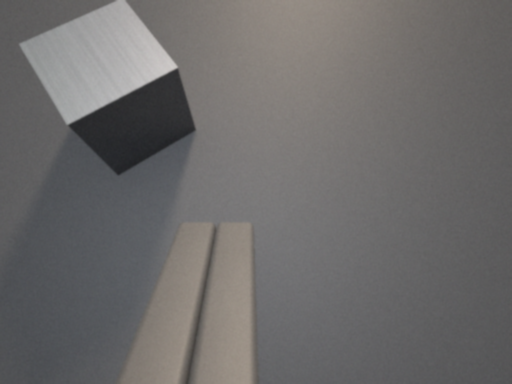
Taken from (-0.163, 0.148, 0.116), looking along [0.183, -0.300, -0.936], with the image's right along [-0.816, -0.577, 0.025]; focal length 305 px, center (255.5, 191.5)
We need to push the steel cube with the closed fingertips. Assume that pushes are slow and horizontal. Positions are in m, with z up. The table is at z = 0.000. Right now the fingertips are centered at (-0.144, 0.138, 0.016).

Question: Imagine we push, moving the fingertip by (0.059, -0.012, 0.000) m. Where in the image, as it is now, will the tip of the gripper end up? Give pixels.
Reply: (111, 127)

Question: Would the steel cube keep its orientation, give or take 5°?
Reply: No

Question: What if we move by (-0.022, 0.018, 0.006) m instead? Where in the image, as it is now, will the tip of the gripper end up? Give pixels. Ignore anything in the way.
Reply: (238, 338)

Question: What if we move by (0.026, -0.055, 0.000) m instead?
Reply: (251, 94)
